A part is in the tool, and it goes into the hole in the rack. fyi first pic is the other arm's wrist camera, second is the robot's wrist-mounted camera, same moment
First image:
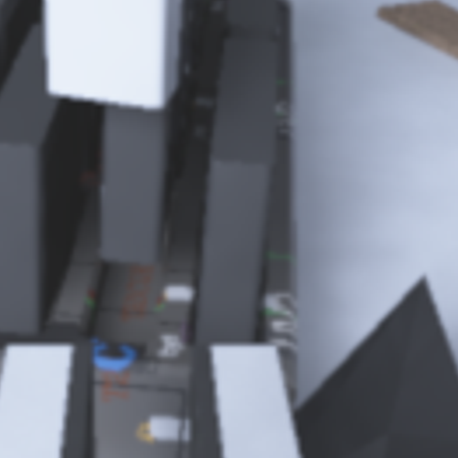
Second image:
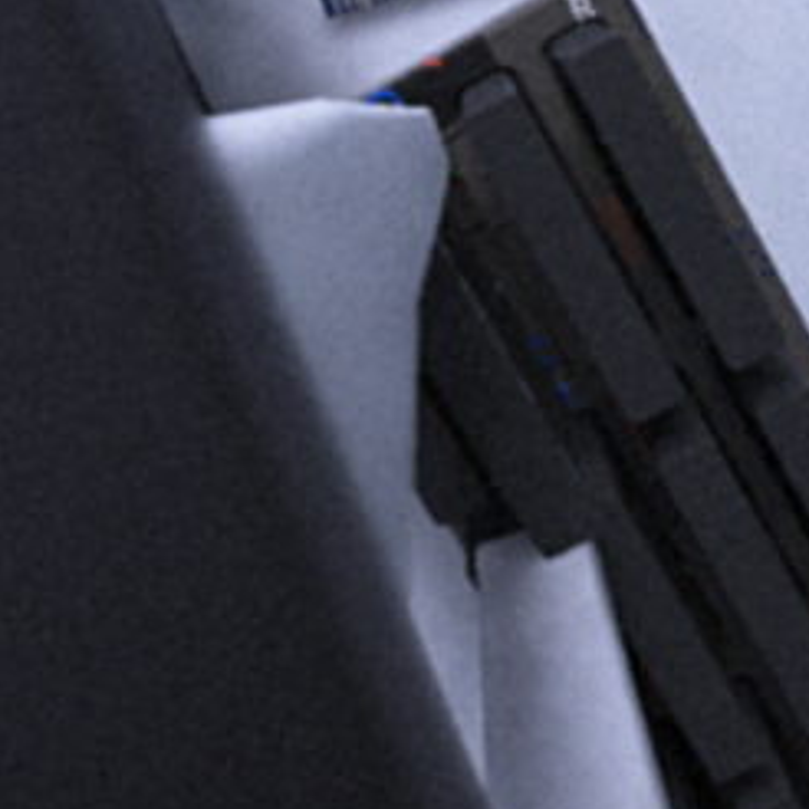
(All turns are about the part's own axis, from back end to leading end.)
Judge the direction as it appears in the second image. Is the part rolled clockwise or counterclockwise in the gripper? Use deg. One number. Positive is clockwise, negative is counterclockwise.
-9
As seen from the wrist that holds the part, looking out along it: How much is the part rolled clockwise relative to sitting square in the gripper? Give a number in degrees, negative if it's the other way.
-9
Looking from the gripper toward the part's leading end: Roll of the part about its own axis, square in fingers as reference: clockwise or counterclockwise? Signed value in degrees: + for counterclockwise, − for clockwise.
9
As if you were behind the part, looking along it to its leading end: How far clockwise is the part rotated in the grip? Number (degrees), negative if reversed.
-9
